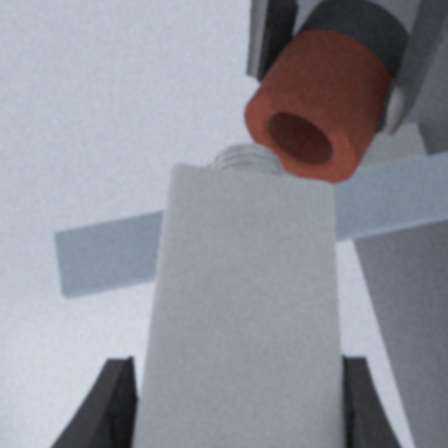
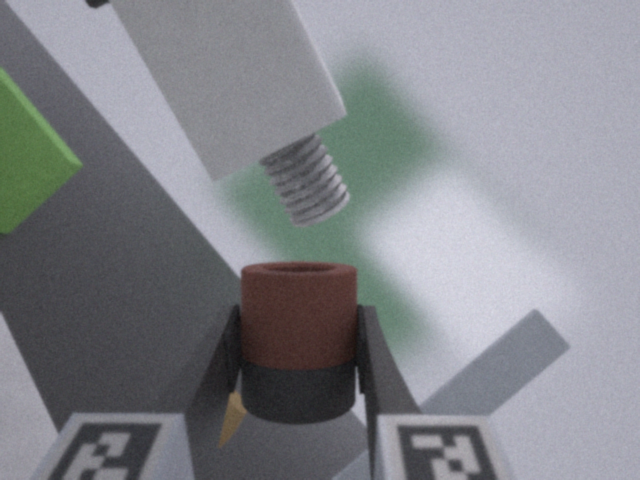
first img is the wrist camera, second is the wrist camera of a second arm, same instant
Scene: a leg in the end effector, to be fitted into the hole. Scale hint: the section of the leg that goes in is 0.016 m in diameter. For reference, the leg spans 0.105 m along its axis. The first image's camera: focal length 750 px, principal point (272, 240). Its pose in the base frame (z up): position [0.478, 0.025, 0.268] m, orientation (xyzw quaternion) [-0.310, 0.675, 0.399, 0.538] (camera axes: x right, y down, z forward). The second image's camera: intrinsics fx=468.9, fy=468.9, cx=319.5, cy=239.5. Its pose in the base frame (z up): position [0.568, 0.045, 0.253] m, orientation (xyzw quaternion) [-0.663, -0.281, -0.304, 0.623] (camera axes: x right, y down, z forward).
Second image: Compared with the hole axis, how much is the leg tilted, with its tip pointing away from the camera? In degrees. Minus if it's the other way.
+20

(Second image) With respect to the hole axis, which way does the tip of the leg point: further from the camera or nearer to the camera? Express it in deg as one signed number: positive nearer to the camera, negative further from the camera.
-20

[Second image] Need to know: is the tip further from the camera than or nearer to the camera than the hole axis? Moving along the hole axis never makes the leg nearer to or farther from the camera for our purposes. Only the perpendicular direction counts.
nearer

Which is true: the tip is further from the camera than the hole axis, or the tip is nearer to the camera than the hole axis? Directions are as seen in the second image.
nearer

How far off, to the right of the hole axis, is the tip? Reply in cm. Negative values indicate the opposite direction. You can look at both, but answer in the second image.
+0.53

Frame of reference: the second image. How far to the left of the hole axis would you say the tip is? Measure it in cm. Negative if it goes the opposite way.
-0.53

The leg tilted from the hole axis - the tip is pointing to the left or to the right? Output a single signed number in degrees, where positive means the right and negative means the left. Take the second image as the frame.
+27

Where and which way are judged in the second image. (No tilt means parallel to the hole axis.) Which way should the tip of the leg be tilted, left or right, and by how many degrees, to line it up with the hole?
Left, 27 degrees
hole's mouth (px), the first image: (298, 141)
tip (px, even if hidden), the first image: (246, 170)
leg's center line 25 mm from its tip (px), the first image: (242, 251)
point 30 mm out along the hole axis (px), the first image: (232, 245)
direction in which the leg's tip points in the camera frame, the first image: [0.00, -0.68, 0.73]
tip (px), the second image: (321, 210)
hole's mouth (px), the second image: (299, 267)
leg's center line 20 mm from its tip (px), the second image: (282, 135)
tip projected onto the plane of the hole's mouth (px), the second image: (320, 269)
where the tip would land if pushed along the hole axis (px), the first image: (277, 124)

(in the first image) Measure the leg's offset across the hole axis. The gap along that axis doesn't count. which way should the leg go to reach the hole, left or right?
right
